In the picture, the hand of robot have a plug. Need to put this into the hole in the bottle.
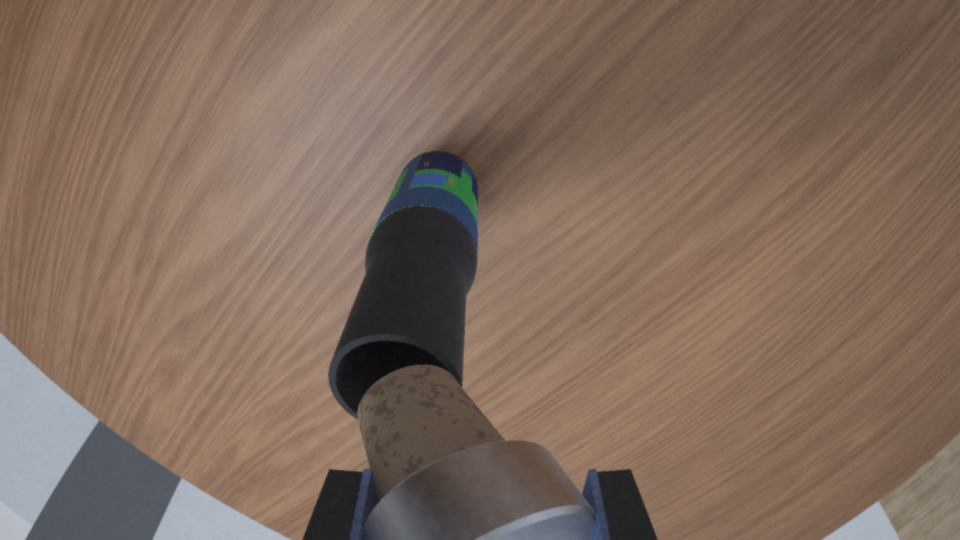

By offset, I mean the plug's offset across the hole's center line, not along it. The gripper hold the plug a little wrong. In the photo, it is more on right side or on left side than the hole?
Right side
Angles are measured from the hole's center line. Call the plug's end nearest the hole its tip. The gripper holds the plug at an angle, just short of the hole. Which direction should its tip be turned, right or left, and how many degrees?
Right, 26 degrees
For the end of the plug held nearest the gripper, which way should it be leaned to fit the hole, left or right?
left
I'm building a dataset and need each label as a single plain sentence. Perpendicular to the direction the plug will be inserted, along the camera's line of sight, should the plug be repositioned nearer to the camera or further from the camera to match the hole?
It should be repositioned further from the camera.
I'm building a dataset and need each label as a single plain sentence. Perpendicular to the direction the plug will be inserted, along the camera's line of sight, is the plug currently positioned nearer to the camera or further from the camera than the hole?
It is positioned nearer to the camera.
